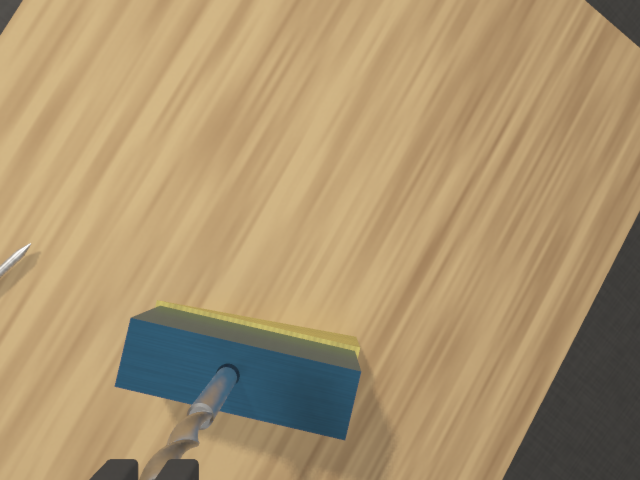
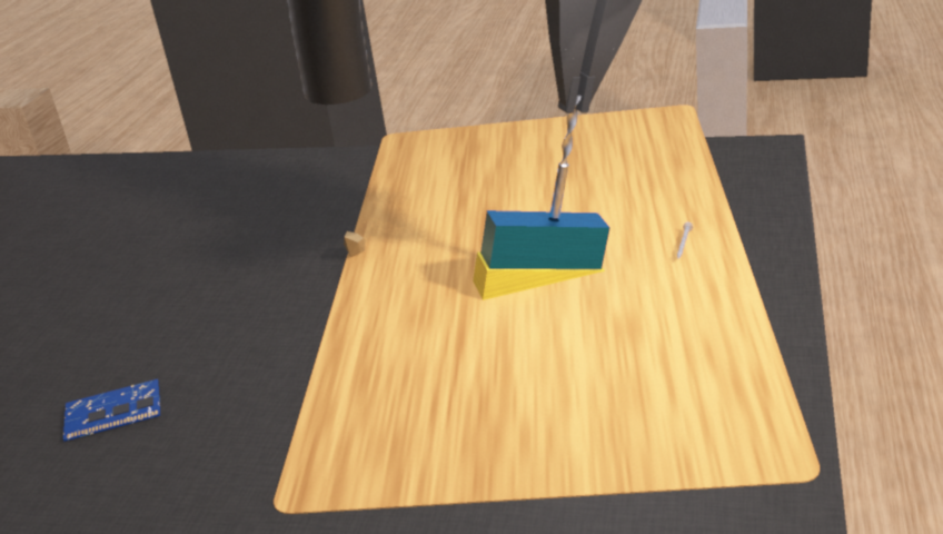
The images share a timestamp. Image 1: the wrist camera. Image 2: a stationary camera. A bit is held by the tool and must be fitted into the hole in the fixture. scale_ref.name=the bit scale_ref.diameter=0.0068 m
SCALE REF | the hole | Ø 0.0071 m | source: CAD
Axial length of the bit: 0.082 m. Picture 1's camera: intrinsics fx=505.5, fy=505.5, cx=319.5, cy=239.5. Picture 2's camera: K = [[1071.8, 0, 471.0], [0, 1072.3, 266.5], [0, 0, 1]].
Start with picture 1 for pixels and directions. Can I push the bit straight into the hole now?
Yes. It's lined up and straight, so guide it straight in.
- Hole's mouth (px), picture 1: (227, 375)
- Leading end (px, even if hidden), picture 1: (226, 377)
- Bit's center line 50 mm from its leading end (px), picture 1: (185, 438)
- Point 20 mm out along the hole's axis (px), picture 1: (215, 394)
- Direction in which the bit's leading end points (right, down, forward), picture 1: [0.00, 0.00, 1.00]
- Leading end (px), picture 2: (554, 216)
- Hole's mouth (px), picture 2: (553, 219)
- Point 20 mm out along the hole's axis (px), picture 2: (559, 190)
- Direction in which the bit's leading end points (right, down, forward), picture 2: [-0.13, 0.89, 0.44]
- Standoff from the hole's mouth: 2 mm
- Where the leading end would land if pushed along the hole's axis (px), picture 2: (553, 219)
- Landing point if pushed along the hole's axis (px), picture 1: (227, 375)
